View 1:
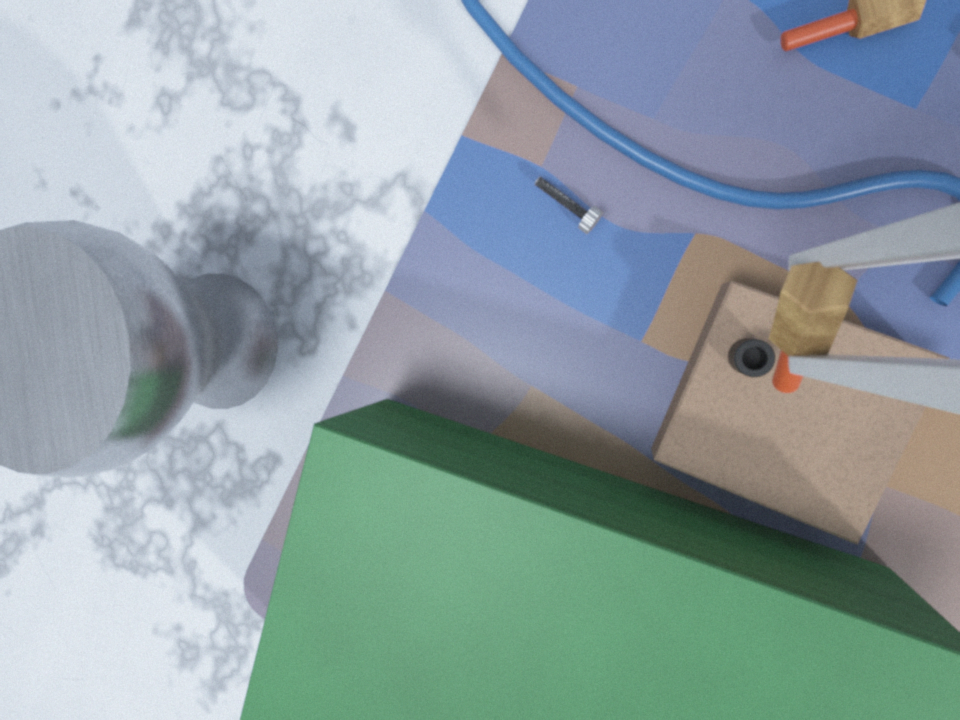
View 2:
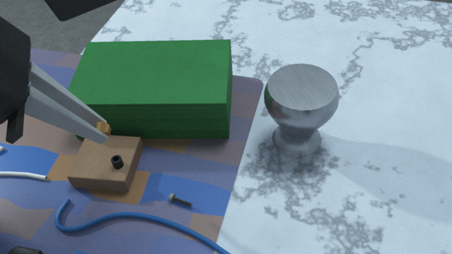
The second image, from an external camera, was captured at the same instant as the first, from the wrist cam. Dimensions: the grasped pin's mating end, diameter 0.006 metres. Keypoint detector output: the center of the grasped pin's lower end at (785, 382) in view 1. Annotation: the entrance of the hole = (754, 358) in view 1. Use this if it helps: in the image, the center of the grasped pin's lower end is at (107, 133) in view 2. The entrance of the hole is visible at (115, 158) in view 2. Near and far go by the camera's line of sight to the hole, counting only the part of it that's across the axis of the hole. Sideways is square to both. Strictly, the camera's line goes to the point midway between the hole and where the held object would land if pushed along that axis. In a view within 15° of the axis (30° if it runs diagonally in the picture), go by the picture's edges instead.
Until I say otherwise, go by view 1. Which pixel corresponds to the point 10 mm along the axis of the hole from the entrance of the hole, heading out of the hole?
(762, 360)

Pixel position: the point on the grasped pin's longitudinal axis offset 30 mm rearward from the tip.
(810, 311)

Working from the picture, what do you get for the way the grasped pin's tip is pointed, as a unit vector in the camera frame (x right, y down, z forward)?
[0.26, 0.50, 0.83]

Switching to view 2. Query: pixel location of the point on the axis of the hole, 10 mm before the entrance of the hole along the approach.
(113, 153)

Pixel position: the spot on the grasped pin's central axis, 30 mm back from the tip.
(103, 128)

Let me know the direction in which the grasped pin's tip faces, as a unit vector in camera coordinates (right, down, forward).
[-0.15, 0.17, 0.97]

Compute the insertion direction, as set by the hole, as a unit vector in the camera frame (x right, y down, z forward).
[0.06, 0.67, 0.74]

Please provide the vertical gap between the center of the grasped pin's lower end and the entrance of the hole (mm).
37 mm

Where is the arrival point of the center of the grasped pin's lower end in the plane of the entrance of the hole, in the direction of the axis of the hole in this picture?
(116, 156)

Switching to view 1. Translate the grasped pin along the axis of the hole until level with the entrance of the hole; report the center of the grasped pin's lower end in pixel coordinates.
(752, 370)

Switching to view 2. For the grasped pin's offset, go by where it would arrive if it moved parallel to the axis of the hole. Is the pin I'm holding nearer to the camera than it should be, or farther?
It's farther than it should be.

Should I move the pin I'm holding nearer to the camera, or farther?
I should move it nearer.

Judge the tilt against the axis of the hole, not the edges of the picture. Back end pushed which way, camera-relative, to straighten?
Away from the camera.

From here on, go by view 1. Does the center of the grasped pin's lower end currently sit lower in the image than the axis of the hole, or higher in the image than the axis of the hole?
lower

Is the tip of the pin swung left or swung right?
It's swung right.
